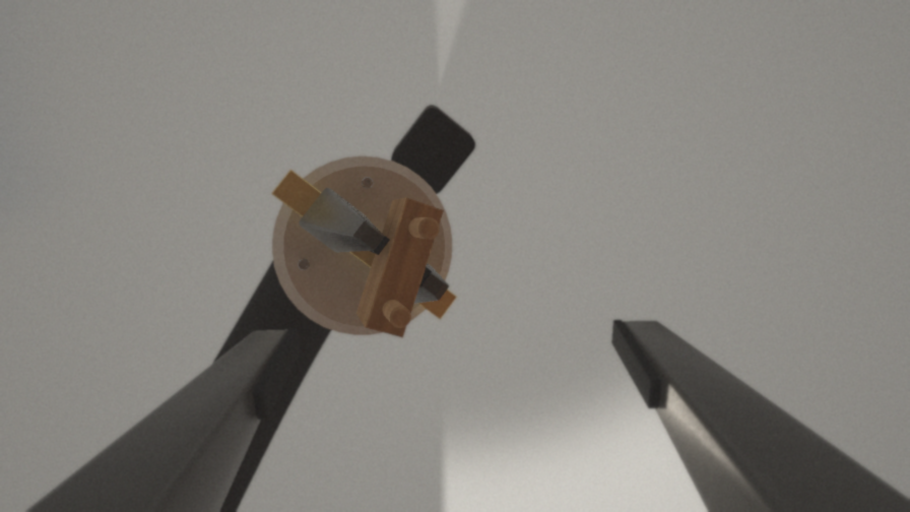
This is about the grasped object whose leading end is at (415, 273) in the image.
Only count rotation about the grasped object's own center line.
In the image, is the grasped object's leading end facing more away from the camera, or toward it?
toward
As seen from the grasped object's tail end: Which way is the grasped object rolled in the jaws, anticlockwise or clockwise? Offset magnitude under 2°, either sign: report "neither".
clockwise
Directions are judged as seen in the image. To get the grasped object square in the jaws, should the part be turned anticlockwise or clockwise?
clockwise
